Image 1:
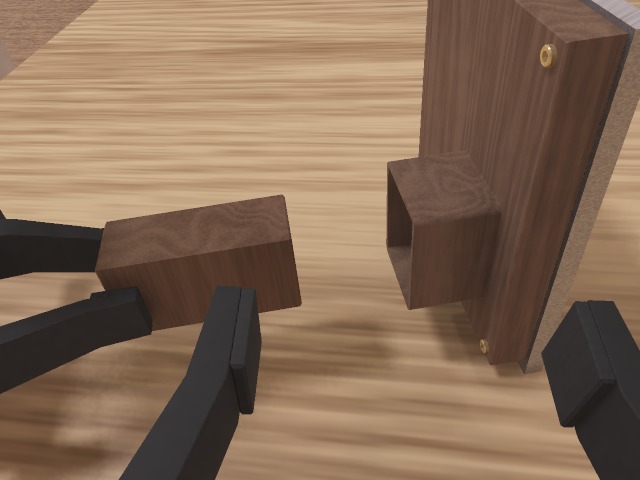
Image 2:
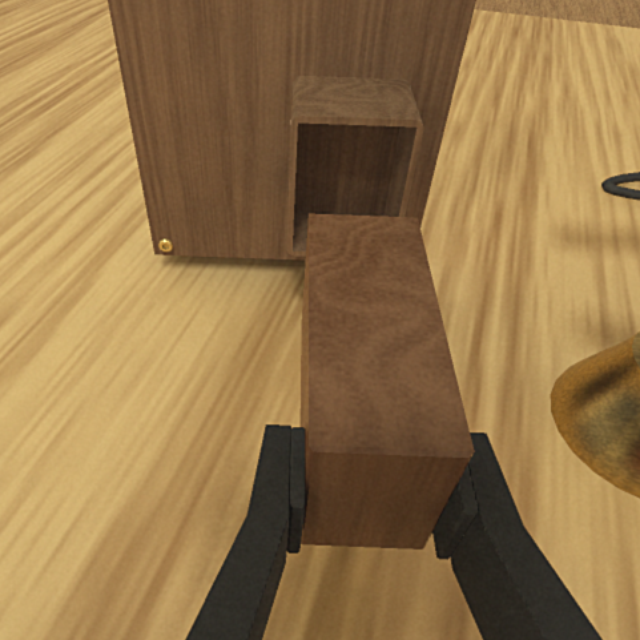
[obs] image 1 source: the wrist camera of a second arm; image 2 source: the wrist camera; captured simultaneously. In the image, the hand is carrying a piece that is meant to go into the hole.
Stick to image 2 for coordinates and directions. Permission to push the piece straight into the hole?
Yes. It's lined up and straight, so push it straight in.
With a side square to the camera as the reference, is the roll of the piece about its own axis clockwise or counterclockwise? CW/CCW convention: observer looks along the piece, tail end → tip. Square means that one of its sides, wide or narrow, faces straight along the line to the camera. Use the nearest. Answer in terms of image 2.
Clockwise
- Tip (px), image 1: [293, 250]
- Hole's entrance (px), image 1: [398, 236]
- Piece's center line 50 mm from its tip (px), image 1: [156, 272]
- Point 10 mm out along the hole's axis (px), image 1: [371, 241]
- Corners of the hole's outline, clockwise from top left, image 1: [388, 166], [412, 222], [408, 306], [387, 247]
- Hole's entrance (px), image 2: [348, 195]
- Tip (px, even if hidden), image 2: [353, 273]
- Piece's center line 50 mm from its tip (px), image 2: [368, 437]
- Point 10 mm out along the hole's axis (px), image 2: [350, 213]
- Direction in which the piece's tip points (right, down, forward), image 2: [0.03, -0.75, 0.66]
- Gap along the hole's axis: 39.1 mm
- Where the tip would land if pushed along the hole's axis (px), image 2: [346, 192]
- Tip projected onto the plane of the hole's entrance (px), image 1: [397, 234]
